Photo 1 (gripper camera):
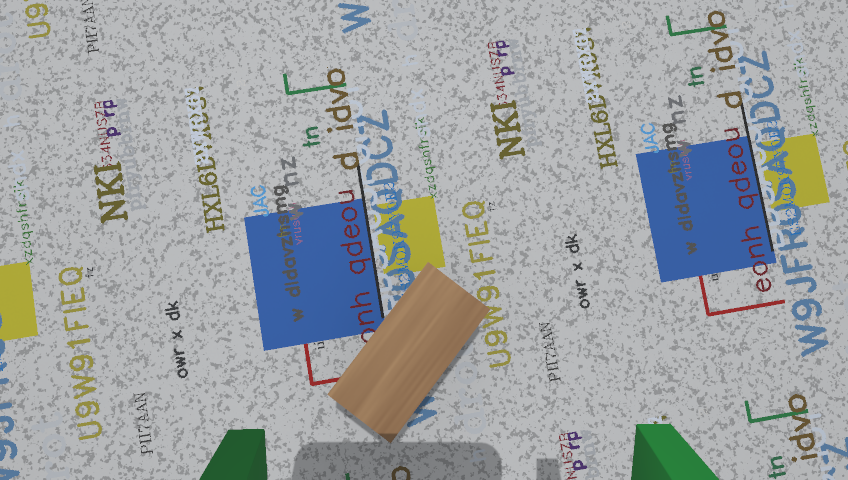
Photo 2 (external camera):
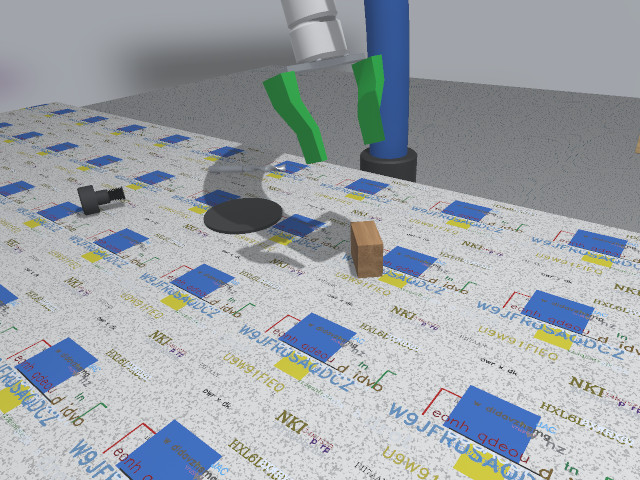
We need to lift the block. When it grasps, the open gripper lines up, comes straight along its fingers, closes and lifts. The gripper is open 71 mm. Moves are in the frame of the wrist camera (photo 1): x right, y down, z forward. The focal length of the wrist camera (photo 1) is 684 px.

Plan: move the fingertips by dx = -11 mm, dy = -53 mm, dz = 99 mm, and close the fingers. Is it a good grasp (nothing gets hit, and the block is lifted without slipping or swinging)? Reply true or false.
false

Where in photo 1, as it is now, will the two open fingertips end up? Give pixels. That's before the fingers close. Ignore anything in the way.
(302, 220) and (511, 220)

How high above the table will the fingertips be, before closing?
26 mm

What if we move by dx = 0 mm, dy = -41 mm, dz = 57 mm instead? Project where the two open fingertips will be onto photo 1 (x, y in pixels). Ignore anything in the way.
(314, 263) and (569, 262)

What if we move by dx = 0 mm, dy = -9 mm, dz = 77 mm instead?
(325, 362) and (555, 360)
